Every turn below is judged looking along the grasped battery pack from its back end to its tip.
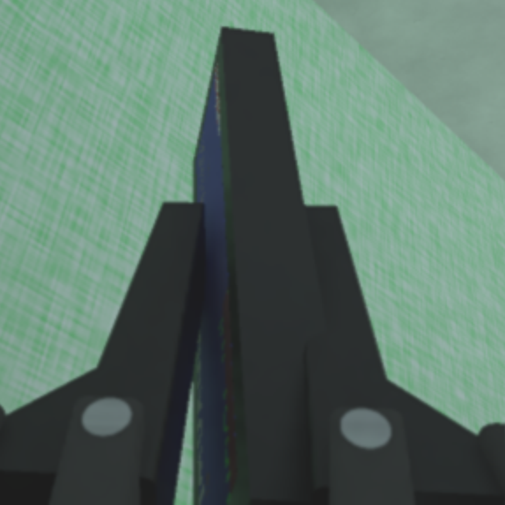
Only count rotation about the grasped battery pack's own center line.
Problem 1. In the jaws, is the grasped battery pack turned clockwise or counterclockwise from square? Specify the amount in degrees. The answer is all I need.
clockwise, 11.8°
